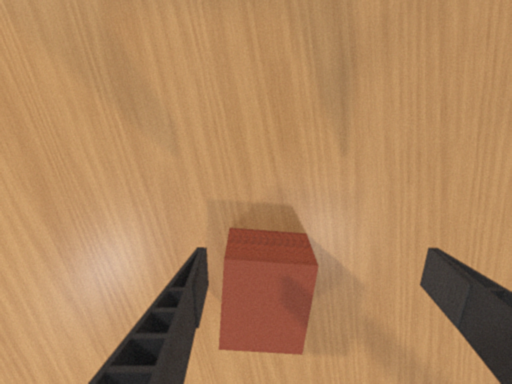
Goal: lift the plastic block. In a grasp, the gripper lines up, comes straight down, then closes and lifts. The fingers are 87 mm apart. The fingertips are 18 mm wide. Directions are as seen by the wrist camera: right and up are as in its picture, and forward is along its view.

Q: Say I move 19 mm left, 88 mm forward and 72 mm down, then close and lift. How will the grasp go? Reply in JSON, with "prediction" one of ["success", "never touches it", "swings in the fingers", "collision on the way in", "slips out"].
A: {"prediction": "never touches it"}

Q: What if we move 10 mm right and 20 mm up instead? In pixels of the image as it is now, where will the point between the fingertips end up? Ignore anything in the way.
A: (341, 216)

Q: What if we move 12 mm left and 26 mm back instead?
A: (293, 287)

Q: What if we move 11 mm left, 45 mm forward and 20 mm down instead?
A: (280, 281)

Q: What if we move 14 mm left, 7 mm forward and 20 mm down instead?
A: (280, 309)

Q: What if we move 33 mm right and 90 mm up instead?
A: (398, 44)

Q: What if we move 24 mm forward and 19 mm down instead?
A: (305, 292)
